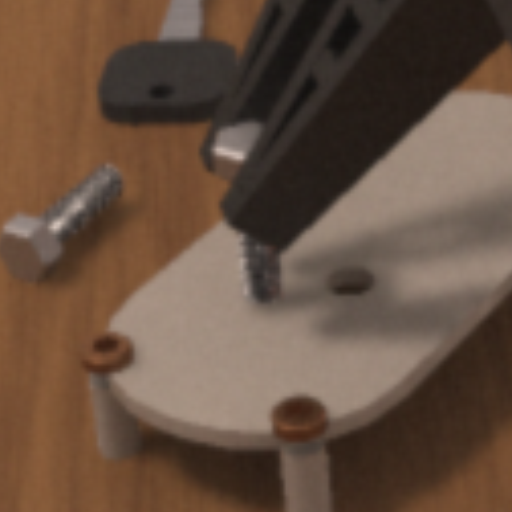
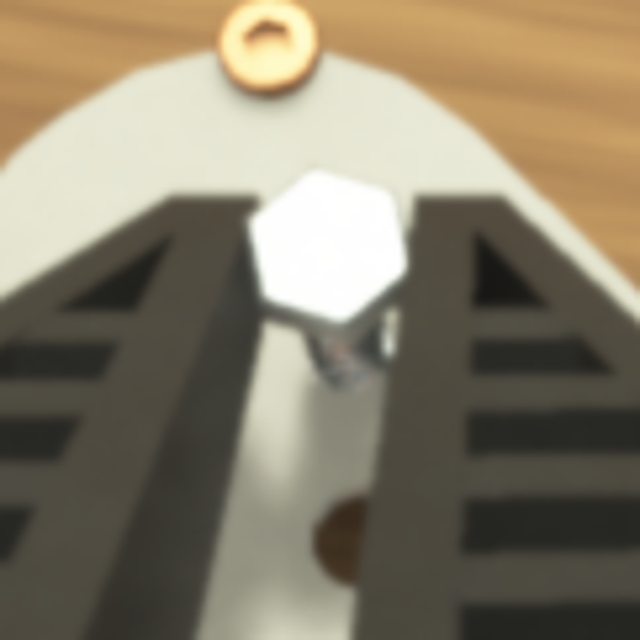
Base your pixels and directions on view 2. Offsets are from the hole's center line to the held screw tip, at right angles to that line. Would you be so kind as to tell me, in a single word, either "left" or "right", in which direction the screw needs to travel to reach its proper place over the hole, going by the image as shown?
right

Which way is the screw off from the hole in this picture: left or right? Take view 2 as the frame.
left

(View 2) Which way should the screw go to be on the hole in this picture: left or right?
right

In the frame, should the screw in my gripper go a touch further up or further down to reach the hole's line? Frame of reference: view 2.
down

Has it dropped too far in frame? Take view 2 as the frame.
No

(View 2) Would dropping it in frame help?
Yes
